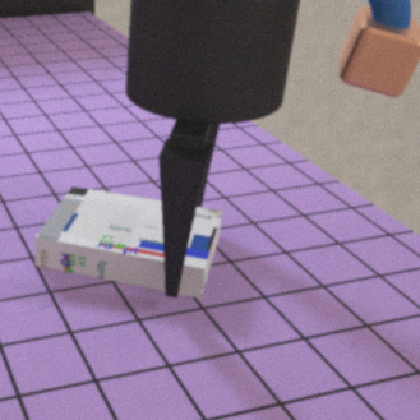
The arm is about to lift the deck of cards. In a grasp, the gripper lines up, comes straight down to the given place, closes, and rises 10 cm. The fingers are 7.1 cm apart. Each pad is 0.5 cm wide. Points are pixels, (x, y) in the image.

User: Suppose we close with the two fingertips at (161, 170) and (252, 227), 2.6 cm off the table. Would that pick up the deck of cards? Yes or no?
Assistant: No
